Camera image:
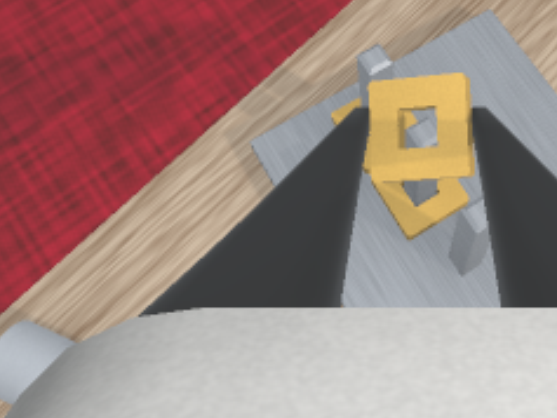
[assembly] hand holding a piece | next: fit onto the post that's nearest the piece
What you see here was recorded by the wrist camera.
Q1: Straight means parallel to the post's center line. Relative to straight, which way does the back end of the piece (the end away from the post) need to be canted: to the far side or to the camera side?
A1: Far side

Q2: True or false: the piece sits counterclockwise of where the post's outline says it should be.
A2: False.

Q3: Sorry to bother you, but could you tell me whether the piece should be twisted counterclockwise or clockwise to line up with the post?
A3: Counterclockwise

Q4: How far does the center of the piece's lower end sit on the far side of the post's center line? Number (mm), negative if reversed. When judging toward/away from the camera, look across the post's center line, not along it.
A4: -9

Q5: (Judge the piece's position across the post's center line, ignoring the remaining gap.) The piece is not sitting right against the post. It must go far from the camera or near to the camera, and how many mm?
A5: Far from the camera, by 9 mm.

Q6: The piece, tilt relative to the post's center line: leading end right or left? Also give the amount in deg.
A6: Right, 18 deg

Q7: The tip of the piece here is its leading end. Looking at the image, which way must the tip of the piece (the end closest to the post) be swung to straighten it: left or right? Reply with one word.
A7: left

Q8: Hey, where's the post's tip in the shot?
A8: x=425, y=131

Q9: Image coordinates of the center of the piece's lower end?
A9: x=424, y=129

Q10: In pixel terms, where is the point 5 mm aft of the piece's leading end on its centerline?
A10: x=417, y=127

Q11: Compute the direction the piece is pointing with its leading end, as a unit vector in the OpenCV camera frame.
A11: [0.30, 0.19, 0.93]

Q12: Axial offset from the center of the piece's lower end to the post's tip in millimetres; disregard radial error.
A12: 23 mm

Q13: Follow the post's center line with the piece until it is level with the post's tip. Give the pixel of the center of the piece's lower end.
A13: x=421, y=163
